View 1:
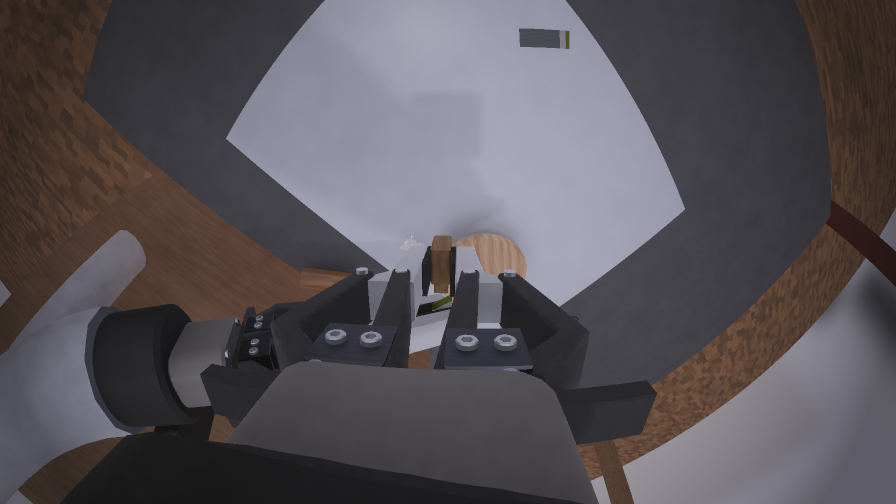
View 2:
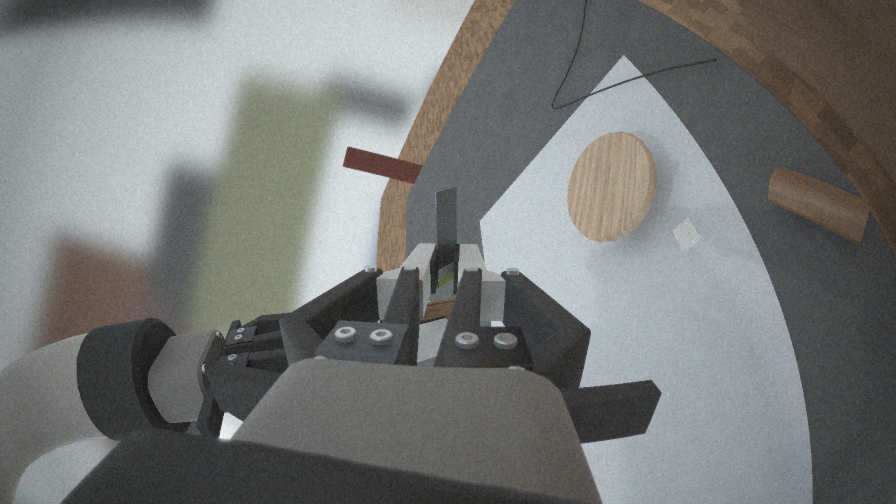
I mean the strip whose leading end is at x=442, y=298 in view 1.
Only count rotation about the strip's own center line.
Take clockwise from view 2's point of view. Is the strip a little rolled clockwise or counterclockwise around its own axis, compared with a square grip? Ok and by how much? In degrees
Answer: Clockwise, 30°
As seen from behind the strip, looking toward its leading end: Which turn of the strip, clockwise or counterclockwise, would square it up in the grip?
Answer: Counterclockwise
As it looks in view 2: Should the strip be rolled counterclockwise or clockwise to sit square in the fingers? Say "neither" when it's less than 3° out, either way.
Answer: Counterclockwise
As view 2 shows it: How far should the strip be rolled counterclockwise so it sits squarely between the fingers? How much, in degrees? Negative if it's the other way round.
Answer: 30
